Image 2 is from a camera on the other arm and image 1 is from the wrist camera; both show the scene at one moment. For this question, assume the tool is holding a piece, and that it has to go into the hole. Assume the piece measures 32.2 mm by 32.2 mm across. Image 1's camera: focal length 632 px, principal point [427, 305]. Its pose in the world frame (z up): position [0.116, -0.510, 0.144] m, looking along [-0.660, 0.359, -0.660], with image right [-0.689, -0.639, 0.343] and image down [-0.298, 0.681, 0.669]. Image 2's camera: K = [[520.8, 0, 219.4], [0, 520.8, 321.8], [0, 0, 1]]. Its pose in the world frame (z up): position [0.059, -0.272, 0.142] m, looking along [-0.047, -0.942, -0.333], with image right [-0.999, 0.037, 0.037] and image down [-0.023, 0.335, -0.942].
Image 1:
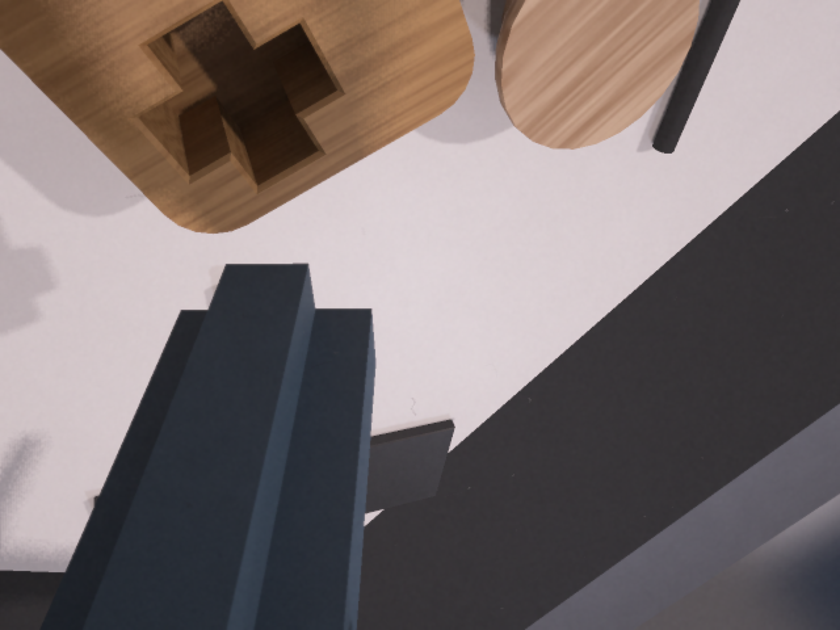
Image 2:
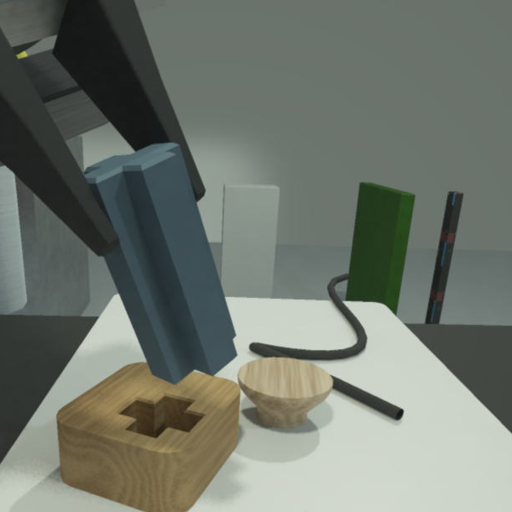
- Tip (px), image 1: [283, 332]
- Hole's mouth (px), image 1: [242, 105]
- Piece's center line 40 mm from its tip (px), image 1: [232, 544]
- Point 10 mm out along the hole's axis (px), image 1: [251, 131]
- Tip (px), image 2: [196, 357]
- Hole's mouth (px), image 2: [160, 413]
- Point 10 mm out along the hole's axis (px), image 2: [160, 392]
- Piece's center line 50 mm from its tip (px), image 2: [152, 233]
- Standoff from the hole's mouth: 35 mm
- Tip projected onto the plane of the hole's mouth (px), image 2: [194, 440]
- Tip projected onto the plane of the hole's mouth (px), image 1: [251, 217]
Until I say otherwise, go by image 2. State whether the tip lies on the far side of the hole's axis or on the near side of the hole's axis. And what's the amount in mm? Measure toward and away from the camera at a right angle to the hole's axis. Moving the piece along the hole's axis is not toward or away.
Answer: Near side, 21 mm
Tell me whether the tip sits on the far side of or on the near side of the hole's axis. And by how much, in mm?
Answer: Near side, 21 mm
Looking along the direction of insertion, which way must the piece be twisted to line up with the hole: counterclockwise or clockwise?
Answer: counterclockwise
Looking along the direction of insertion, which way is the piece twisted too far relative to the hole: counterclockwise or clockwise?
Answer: clockwise
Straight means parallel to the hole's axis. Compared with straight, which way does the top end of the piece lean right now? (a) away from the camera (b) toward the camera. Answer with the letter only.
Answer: b
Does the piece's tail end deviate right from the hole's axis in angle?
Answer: No
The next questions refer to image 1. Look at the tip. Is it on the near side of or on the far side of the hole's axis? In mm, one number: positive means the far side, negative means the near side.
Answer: 25
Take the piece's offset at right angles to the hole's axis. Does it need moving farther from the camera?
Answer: No.
